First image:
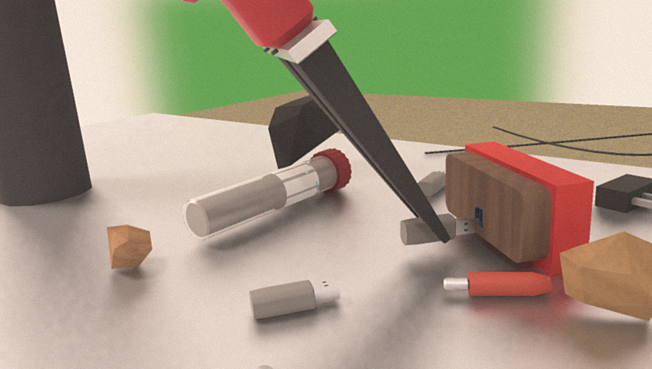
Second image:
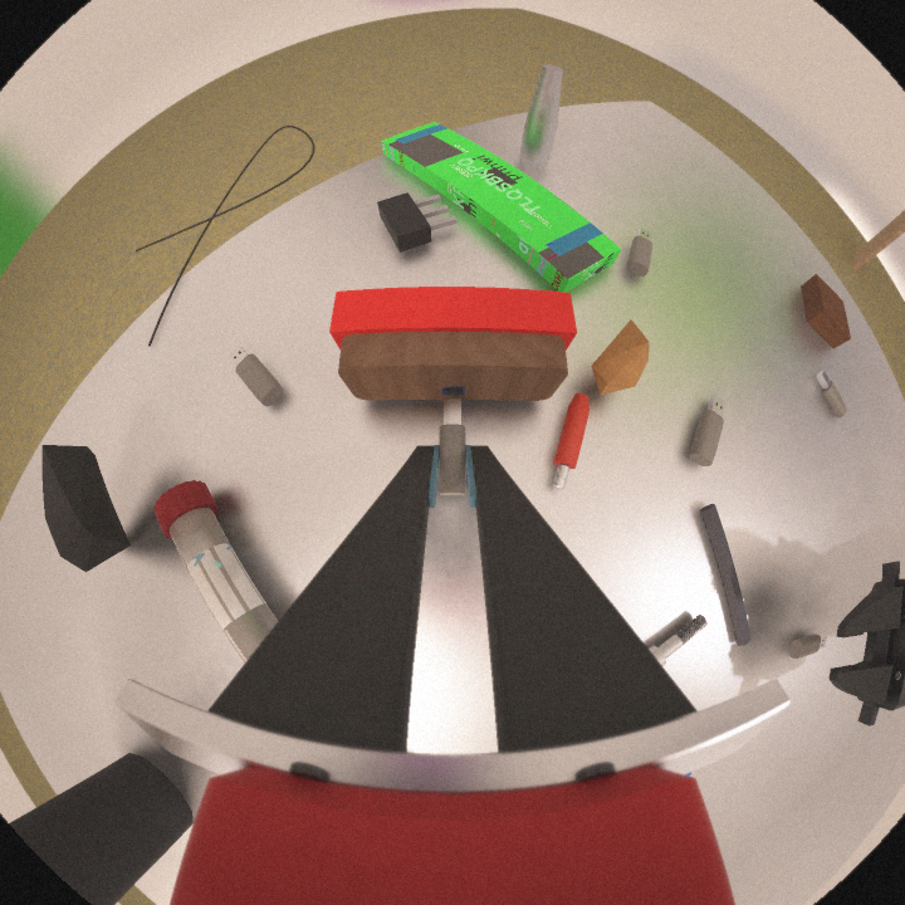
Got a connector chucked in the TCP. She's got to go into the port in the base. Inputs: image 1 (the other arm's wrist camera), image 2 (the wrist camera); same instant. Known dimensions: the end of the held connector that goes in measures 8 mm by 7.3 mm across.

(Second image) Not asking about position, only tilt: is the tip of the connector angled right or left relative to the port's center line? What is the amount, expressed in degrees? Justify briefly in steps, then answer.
Tip at (452, 401)
30 mm back along its center line: (452, 471)
If it were straight, that would be at (452, 471)
The difference has a component of 0.0 px left
At about 2.47 px/mm, that's 0.0 / 2.47 = 0.0 mm
Its rear end leans asin(0.0 / 30) = 0° that way
Final answer: 0°

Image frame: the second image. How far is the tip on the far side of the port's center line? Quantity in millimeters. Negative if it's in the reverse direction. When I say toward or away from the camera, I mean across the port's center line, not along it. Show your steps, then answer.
The second image: tip at (452, 401), port at (453, 391)
The first image: tip at (473, 223), port at (478, 215)
Let g be the gap along the axis, d the offset away from the second image's camera, and s the offset to the right in the second image
s ≈ -0.3 mm
In the second image it looks 4.3 mm out along the axis: 0.93 g + 0.36 d = 4.3
In the first image it looks 3.5 mm across the axis (down is positive): 0.93 d + 0.38 s = 3.5
Solving: g = 3.1 mm, d = 3.9 mm
Final answer: 3.9

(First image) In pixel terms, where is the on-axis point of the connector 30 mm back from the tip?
(420, 230)

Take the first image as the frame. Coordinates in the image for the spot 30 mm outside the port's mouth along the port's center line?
(425, 223)

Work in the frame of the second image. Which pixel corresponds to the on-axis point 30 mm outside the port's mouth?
(453, 462)

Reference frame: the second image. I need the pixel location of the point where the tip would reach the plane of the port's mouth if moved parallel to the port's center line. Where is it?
(452, 394)

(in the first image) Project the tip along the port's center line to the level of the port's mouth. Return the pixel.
(478, 222)

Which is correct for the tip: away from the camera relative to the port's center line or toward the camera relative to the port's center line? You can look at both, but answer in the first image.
Away

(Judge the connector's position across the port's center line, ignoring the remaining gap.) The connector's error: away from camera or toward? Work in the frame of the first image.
Away from the camera.
